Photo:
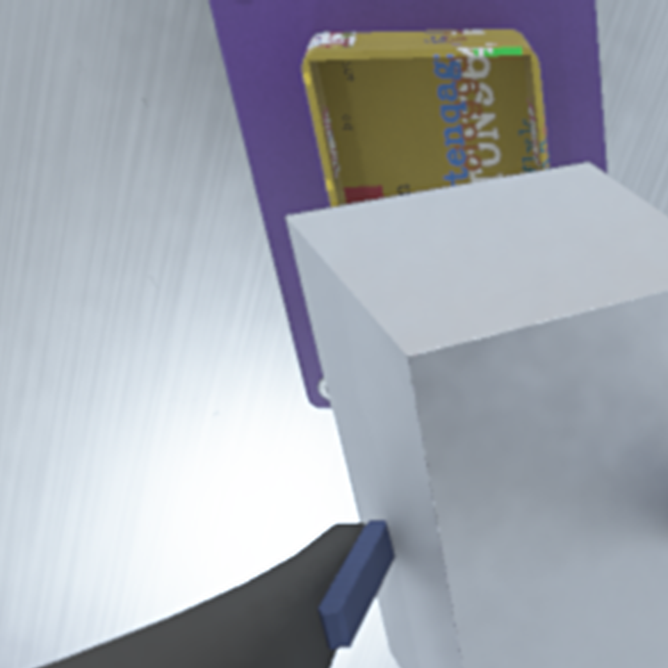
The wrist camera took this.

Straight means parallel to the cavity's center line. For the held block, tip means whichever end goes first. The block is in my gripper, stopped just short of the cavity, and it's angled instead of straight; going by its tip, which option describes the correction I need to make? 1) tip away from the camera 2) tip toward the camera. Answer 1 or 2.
1

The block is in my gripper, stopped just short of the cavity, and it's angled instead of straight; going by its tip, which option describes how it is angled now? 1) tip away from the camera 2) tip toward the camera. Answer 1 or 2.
2

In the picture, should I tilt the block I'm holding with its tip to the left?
No

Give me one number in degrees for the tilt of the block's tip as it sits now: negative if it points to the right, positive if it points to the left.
+19°

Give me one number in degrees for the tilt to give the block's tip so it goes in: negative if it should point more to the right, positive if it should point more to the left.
-19°

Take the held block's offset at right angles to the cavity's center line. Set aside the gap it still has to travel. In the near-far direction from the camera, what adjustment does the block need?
Move it farther from the camera.

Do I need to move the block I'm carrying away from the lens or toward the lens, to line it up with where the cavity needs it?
I need to move it away from the lens.

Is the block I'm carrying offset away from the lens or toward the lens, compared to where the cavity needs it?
It's offset toward the lens.
